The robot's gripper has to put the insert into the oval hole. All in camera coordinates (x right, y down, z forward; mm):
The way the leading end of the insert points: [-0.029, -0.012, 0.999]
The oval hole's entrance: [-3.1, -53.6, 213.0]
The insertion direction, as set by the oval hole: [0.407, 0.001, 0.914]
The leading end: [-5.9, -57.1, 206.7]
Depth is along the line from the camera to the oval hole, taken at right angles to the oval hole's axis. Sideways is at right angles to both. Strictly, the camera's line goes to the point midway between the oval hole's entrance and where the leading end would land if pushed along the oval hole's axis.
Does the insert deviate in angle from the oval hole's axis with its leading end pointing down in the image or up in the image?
down
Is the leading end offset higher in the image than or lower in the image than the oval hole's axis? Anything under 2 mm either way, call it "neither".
higher
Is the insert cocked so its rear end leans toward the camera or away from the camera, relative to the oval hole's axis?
toward
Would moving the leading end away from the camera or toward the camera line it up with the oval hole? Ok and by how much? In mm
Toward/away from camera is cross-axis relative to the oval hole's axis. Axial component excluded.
toward, 1.9 mm
